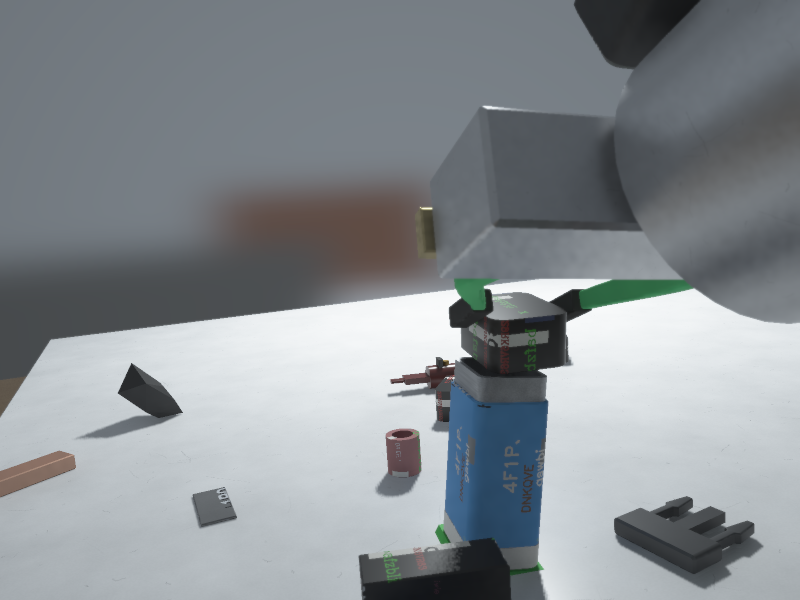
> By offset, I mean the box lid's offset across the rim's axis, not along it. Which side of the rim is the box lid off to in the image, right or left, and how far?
Right, 4.6 mm

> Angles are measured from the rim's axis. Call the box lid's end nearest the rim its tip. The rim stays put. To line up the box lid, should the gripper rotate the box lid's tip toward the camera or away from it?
Rotate the tip 7° toward the camera.

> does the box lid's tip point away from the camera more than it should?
yes

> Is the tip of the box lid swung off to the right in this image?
Yes.

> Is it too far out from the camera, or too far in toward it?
Too far out from the camera, 8.0 mm.

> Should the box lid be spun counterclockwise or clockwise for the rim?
Clockwise

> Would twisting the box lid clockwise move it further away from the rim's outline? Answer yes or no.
No

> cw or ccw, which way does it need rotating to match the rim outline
cw
